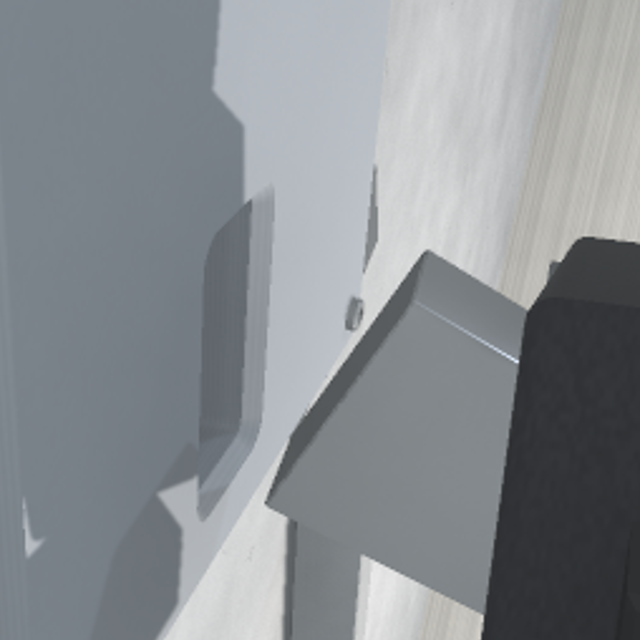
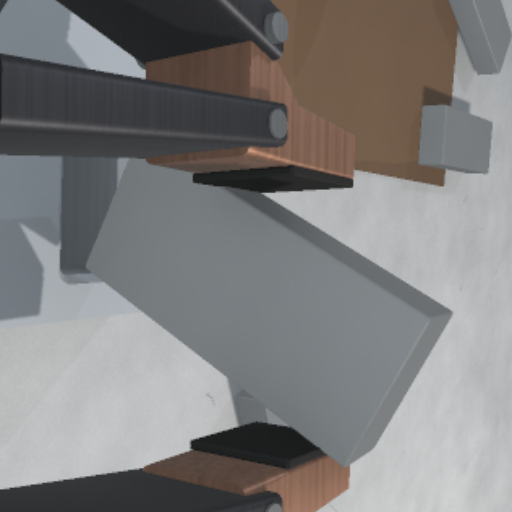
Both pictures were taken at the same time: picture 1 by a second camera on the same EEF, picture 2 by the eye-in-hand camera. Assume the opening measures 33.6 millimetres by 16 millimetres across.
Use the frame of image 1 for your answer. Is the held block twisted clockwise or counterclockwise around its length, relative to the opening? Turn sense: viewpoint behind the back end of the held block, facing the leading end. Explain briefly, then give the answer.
Across its leading end, its midline runs from [276, 470] to [420, 272]
Matched to the opening, that would run from [278, 466] to [419, 275]
So it's rolled about 3° clockwise
Answer: Clockwise

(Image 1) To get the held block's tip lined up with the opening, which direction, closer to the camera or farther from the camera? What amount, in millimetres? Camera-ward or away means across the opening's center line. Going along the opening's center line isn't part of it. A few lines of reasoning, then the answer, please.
Image 1: leading end at [345, 375], opening at [236, 353]
Image 2: leading end at [133, 204], opening at [95, 202]
Let g be the gap along the axis, d the offset away from image 1's camera, and s the offset downward in image 1
s ≈ -0.1 mm
In image 1 it looks 12.1 mm out along the axis: 0.96 g + 0.29 d = 12.1
In image 2 it looks -0.1 mm across the axis (down is positive): 0.55 d + 0.84 s = -0.1
Solving: g = 12.6 mm, d = 0.0 mm
Answer: 0.0 mm

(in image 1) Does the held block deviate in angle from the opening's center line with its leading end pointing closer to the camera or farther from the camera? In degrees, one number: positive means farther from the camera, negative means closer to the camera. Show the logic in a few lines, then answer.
If it were straight, the held block would be seen about 78° from end-on
It's seen about 98° from end-on
Its back end leans 98 - 78 = 20° farther from the camera, so its leading end points closer to the camera
Answer: -20

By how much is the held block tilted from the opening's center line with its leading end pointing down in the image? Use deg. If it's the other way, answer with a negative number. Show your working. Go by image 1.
Leading end at [345, 375]
20 mm back along its center line: [491, 456]
If it were straight, that would be at [515, 411]
The difference has a component of 50.4 px down in the image
At about 8.54 px/mm, that's 50.4 / 8.54 = 5.9 mm
Its back end leans asin(5.9 / 20) = 17° that way, so its leading end points up in the image
Answer: -17

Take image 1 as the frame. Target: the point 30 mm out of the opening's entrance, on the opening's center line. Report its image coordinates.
[493, 407]

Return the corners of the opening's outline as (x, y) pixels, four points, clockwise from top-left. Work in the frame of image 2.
[68, 124], [124, 133], [119, 272], [65, 276]

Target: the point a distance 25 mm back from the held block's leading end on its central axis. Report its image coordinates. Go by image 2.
[214, 261]

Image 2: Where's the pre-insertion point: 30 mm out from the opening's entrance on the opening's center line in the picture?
[190, 208]

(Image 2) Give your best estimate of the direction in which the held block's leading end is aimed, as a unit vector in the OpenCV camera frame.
[-0.76, -0.51, 0.39]

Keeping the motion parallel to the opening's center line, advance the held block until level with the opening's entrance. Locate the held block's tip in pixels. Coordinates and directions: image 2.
[95, 202]

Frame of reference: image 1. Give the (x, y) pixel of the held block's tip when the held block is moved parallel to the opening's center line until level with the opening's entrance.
[236, 353]

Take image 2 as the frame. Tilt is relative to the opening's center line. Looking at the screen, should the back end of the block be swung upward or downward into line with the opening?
upward

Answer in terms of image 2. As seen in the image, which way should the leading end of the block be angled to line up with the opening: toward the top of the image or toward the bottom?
bottom

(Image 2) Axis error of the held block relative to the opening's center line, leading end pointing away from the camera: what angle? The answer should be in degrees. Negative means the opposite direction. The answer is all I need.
-7

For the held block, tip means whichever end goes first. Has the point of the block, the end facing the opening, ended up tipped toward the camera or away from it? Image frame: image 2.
Toward the camera
